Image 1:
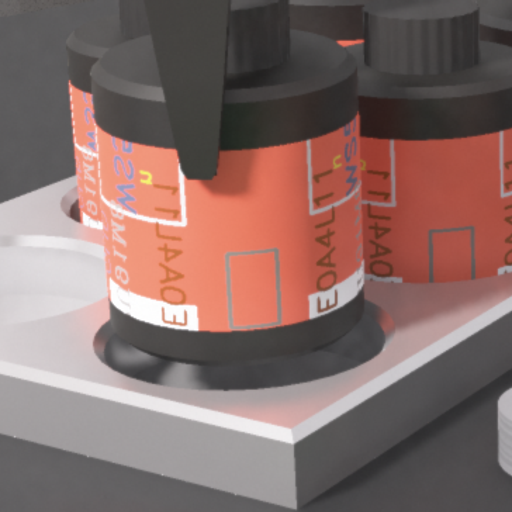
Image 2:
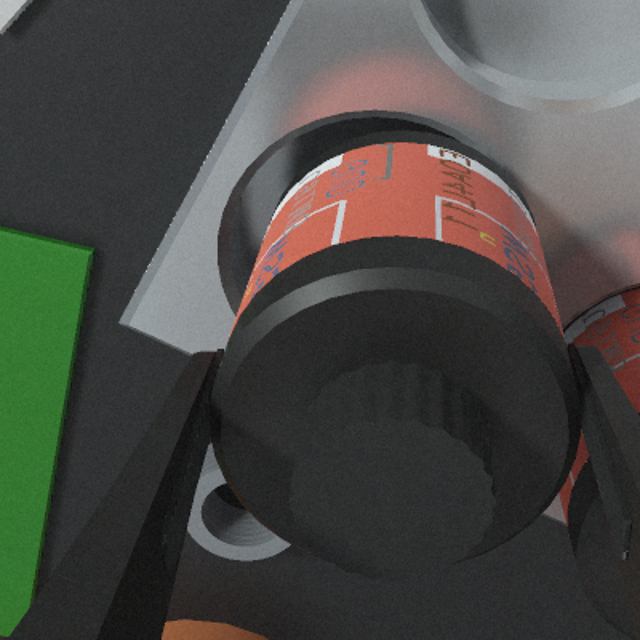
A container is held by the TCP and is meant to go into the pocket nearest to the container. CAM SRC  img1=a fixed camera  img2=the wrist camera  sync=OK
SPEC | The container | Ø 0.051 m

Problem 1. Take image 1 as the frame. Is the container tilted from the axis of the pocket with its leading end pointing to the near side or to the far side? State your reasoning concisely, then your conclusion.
Leading end at [238, 320]
30 mm back along its center line: [231, 179]
If it were straight, that would be at [230, 178]
The difference has a component of 1.4 px to the near side
At about 1.44 px/mm, that's 1.4 / 1.44 = 1.0 mm
Its back end leans asin(1.0 / 30) = 2° that way, so its leading end points to the far side
Answer: Far side

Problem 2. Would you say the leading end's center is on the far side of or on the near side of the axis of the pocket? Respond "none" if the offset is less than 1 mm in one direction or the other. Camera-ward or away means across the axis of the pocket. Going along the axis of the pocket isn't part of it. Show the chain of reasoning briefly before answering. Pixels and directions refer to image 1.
Image 1: leading end at [238, 320], pocket at [245, 333]
Image 2: leading end at [403, 253], pocket at [376, 260]
Let g be the gap along the axis, d the offset away from image 1's camera, and s the offset to the right in image 1
s ≈ -1.1 mm
In image 1 it looks 2.7 mm out along the axis: 0.94 g + 0.35 d = 2.7
In image 2 it looks 5.0 mm across the axis (right is positive): 0.98 d + 0.18 s = 5.0
Solving: g = 0.9 mm, d = 5.3 mm
Answer: Far side
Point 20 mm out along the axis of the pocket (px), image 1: [239, 238]
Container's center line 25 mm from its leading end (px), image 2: [400, 323]
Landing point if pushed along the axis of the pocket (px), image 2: [403, 251]
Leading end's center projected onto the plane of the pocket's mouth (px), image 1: [239, 324]
